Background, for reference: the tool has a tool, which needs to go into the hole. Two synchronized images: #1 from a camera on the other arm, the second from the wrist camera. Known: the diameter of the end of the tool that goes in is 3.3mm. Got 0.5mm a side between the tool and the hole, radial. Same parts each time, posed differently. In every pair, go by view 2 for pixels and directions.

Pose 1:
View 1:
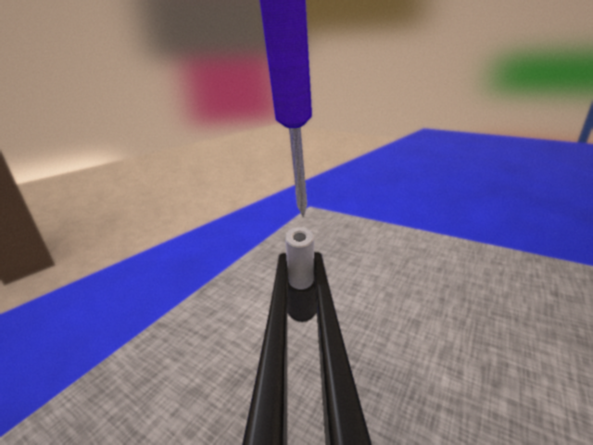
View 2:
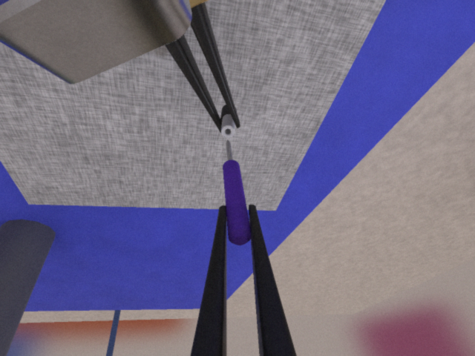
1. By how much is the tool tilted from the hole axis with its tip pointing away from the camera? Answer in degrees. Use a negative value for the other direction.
-3

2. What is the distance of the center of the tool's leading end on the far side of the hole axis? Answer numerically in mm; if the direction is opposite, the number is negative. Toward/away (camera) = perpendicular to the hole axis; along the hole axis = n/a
4
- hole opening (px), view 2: x=227, y=131
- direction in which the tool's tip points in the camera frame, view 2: [-0.10, -0.60, 0.80]

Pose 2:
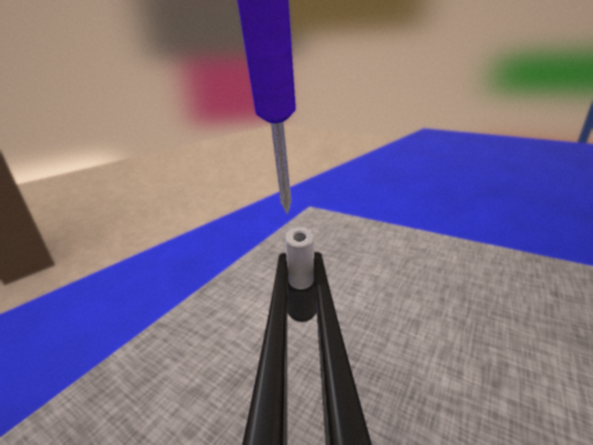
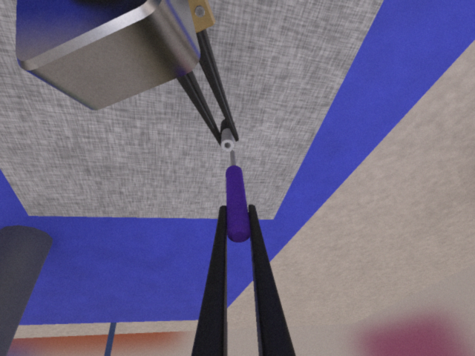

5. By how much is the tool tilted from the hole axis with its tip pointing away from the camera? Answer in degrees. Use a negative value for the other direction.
1

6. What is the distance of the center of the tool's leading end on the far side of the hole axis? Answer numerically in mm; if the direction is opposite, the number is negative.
-1
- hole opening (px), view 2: x=227, y=145
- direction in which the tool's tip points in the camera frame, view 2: [-0.06, -0.51, 0.86]

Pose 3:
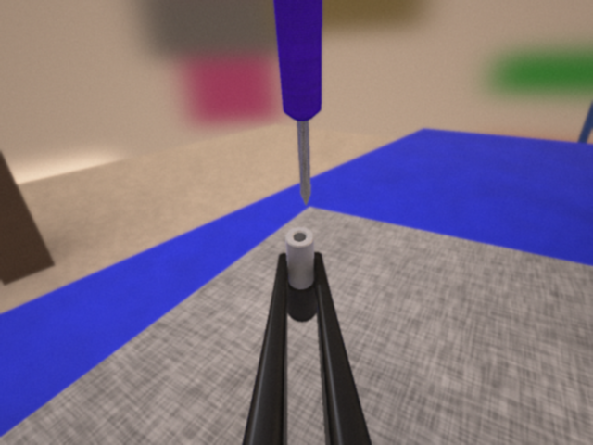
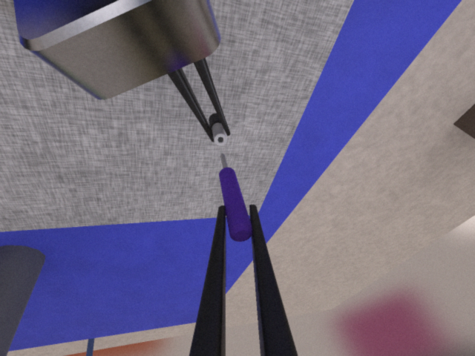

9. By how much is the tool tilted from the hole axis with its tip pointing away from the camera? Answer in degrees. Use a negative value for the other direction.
3

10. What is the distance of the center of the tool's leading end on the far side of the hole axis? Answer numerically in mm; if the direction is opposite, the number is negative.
7
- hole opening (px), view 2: x=220, y=140
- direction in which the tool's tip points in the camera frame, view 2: [-0.15, -0.47, 0.87]

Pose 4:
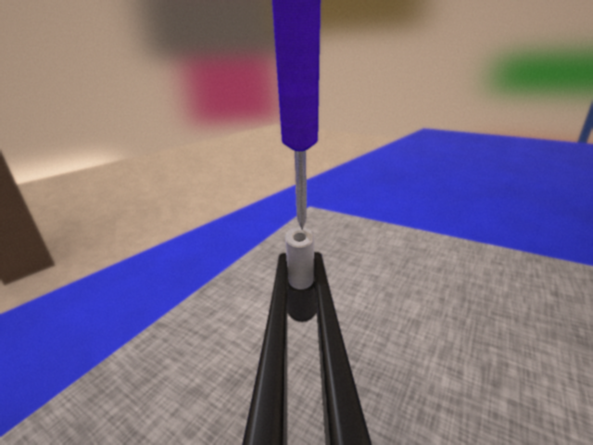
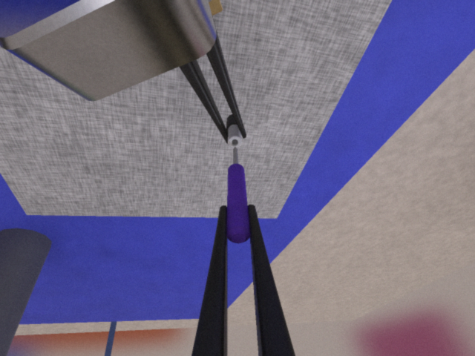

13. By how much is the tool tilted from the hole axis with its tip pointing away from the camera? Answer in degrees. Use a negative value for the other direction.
0

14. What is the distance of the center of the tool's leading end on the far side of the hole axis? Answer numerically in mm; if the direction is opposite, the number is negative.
3
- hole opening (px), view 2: x=234, y=142
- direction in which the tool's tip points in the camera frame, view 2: [-0.03, -0.54, 0.84]

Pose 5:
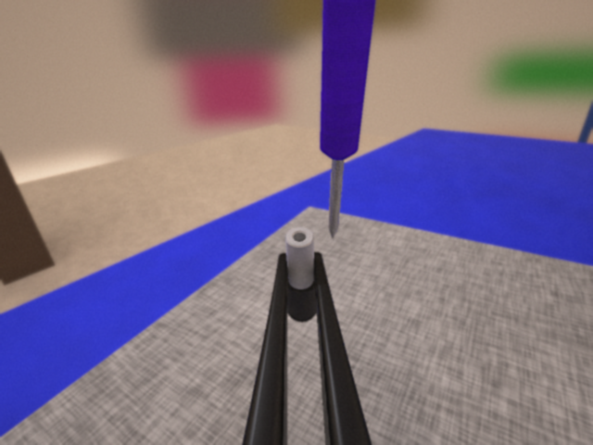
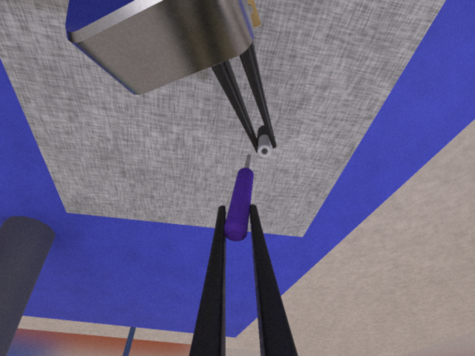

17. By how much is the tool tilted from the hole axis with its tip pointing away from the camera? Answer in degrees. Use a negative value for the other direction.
1

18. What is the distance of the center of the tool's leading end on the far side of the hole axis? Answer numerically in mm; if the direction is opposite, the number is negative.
3
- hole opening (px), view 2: x=264, y=151
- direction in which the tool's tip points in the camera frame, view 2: [0.10, -0.46, 0.88]

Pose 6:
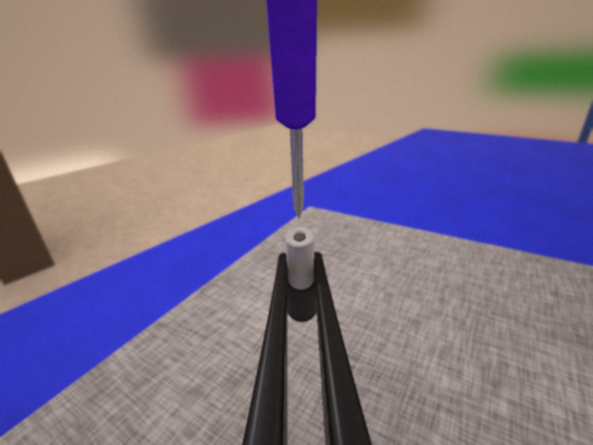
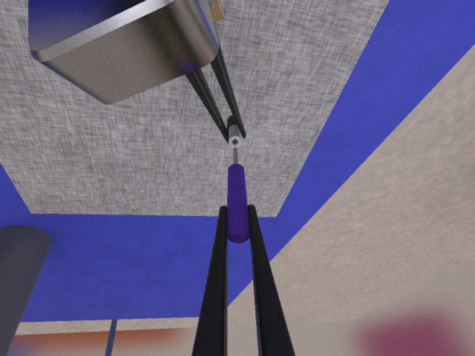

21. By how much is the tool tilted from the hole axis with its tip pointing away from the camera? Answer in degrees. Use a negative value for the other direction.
0

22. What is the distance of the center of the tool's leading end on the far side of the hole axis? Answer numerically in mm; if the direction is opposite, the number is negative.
0
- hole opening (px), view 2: x=235, y=142
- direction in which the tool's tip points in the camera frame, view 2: [-0.03, -0.54, 0.84]
